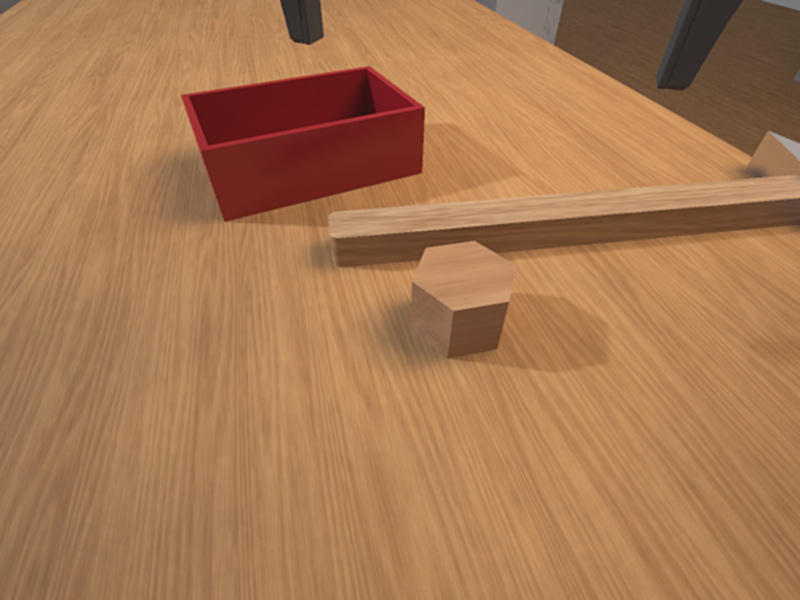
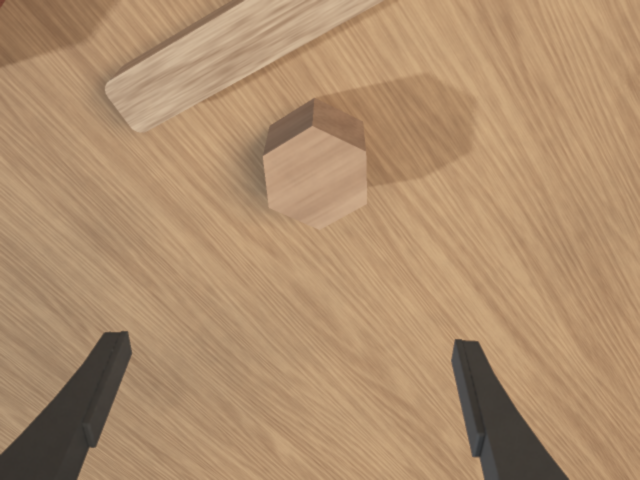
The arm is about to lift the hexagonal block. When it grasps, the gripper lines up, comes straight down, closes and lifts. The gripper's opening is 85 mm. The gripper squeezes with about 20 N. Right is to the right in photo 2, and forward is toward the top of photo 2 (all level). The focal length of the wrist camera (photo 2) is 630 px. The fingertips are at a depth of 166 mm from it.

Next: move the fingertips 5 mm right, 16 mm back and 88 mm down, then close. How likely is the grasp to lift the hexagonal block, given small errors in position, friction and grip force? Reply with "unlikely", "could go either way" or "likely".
unlikely

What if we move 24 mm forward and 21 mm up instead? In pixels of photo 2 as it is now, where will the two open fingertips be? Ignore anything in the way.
(85, 326) and (480, 336)

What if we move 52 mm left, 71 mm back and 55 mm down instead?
(67, 379) and (279, 384)

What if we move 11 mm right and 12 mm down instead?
(182, 313) and (486, 321)
